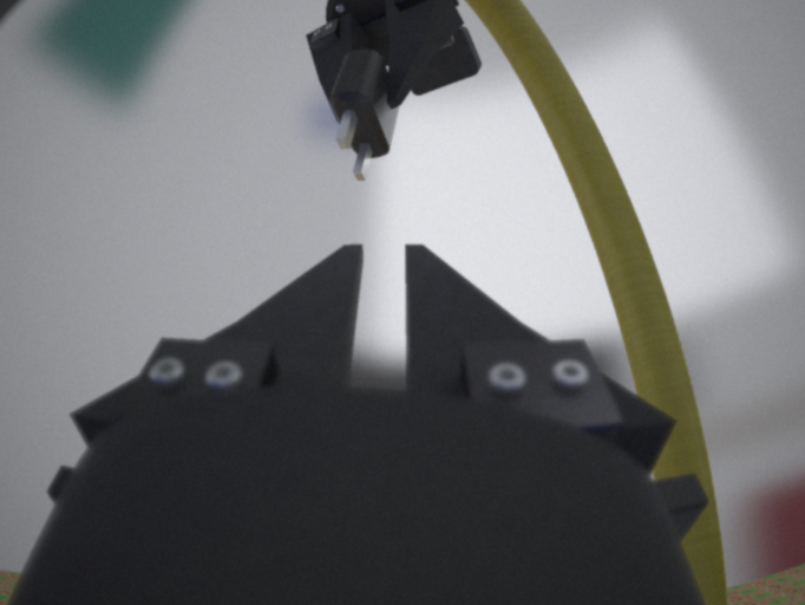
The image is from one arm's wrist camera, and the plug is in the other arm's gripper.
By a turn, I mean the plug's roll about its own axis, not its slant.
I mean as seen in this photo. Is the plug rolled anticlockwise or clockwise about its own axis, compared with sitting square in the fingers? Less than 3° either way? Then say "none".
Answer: clockwise
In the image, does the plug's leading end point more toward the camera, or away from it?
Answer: toward
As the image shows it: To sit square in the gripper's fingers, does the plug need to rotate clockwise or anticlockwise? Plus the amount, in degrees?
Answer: 15° anticlockwise
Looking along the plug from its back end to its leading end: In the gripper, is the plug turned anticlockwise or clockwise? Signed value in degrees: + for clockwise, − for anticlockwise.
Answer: -15
